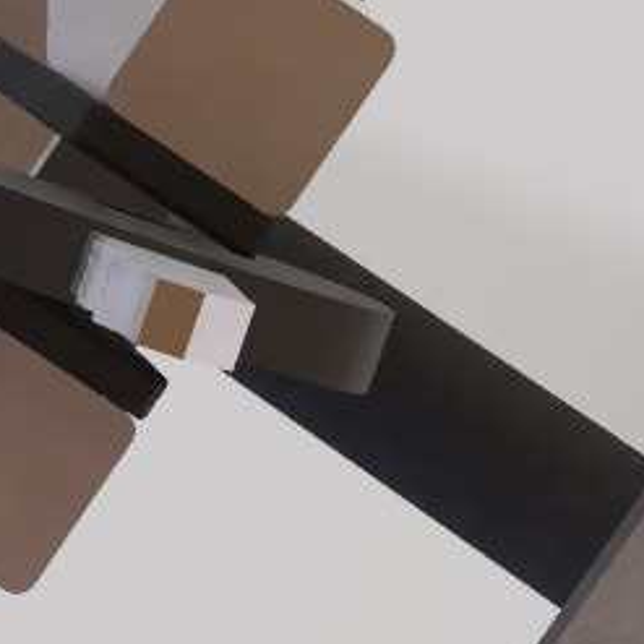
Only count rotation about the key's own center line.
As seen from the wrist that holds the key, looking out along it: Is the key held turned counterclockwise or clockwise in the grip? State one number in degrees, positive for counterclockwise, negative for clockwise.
-15
